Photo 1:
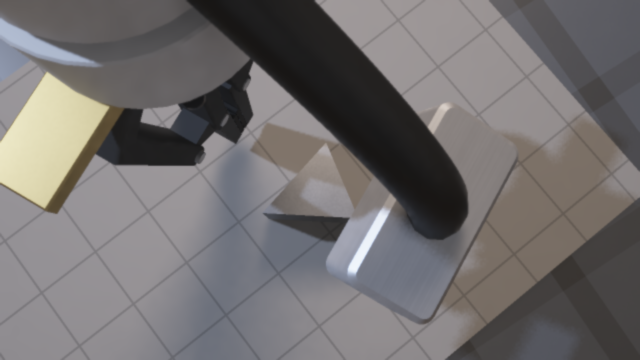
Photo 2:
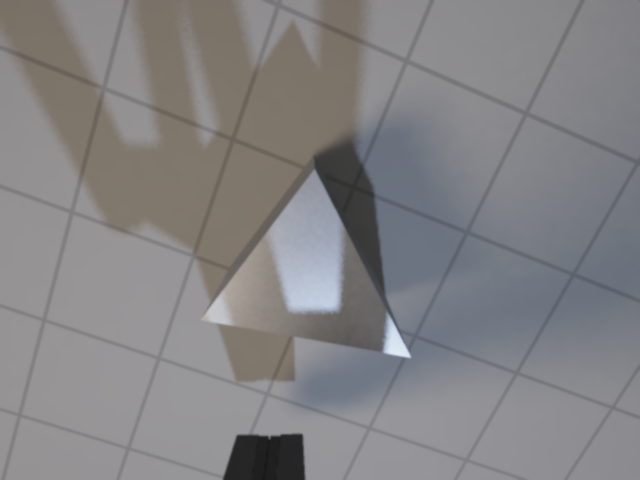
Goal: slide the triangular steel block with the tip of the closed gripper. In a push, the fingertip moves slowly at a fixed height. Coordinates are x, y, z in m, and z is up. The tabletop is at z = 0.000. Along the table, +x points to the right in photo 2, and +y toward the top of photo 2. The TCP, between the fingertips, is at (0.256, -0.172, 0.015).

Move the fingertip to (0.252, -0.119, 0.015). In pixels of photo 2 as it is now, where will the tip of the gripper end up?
(240, 218)

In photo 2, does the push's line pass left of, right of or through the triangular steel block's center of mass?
Left of it

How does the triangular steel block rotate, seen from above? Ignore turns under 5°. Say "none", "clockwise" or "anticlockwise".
clockwise
